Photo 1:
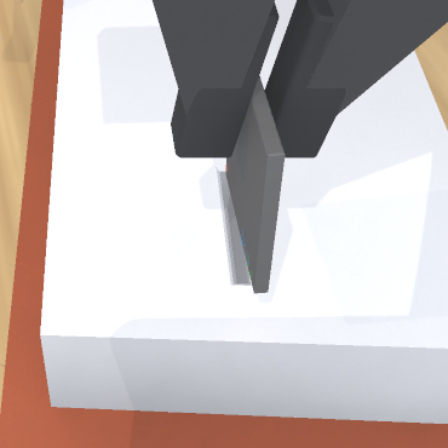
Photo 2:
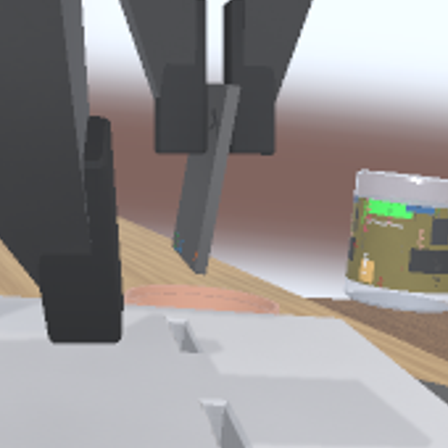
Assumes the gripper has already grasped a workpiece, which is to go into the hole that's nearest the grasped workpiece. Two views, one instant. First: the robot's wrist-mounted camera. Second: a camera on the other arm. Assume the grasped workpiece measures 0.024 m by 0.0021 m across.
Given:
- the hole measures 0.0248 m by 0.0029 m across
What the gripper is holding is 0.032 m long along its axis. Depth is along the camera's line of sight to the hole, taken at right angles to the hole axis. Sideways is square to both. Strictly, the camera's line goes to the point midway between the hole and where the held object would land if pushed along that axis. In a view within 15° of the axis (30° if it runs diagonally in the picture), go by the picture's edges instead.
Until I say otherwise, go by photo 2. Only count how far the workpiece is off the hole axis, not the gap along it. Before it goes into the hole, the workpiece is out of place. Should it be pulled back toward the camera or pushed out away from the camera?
Pulled back

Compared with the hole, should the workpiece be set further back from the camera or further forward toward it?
Further forward

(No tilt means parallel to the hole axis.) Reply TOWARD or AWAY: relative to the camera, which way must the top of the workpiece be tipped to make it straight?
AWAY

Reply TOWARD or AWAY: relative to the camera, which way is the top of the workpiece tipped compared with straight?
TOWARD

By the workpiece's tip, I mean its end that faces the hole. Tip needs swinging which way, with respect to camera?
Toward the camera.

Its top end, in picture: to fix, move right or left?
left

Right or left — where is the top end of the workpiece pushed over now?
It is pushed over to the right.
